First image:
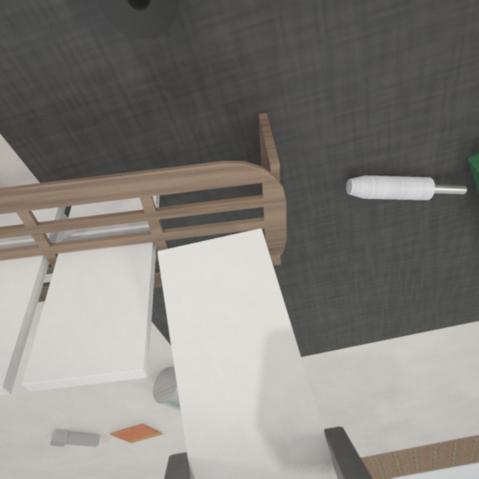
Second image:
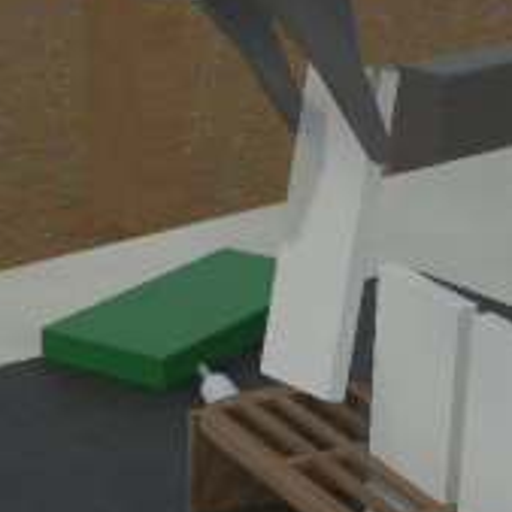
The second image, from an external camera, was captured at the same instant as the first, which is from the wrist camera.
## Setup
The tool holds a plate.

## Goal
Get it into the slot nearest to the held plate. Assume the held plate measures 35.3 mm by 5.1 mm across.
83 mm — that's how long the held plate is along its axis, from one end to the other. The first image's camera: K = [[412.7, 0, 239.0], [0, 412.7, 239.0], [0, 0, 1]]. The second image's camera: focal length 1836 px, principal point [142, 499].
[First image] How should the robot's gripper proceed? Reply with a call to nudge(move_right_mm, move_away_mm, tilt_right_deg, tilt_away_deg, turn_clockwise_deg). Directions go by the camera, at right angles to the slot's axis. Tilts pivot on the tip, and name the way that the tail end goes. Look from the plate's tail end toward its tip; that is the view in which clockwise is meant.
nudge(1.0, -0.2, -8, -12, 0)
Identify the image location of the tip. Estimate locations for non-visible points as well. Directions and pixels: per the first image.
[210, 243]
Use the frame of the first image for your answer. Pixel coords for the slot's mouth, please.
[212, 220]
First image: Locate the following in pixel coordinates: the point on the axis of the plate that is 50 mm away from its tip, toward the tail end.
[244, 394]
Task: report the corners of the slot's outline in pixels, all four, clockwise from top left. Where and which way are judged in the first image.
[158, 219], [263, 206], [264, 220], [162, 233]
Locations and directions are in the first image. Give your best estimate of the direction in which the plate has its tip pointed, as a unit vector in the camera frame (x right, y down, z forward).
[-0.23, -0.83, 0.50]
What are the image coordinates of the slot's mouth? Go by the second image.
[296, 424]
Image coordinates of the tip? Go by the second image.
[300, 386]
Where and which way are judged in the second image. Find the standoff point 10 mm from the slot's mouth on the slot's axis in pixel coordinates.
[298, 388]
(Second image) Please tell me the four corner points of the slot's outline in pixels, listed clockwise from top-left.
[253, 402], [275, 398], [343, 447], [319, 451]
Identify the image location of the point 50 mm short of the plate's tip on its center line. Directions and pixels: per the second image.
[331, 195]
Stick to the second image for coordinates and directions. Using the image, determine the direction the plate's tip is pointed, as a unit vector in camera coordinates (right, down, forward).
[-0.14, 0.96, 0.23]
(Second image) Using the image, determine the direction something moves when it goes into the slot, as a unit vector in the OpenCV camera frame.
[0.00, 0.91, 0.42]
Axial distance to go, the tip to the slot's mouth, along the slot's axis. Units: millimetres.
10.9 mm
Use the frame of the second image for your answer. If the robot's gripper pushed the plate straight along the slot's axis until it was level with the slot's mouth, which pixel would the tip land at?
[299, 425]
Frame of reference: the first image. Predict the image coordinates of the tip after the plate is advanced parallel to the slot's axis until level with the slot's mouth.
[209, 220]
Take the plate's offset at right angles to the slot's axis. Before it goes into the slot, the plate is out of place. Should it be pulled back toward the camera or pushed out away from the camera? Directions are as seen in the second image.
Pushed out
